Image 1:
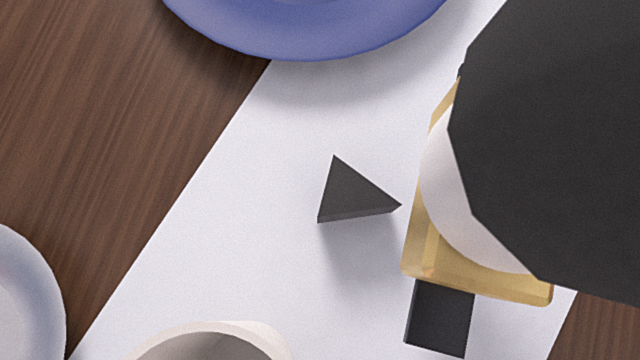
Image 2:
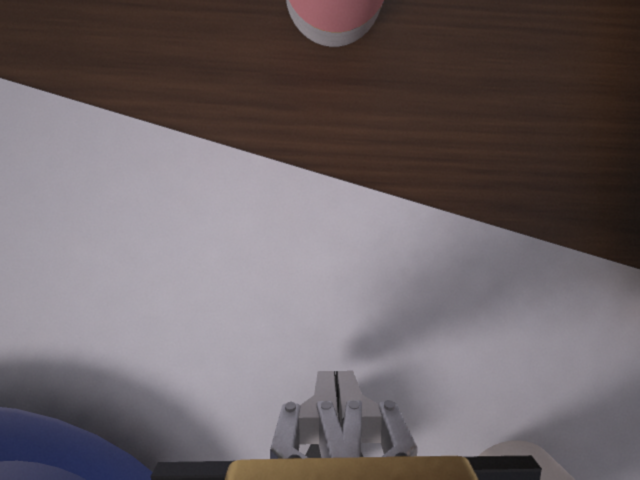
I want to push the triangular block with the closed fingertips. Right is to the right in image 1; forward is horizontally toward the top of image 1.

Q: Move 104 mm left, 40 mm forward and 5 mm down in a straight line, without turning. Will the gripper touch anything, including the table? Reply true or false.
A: true
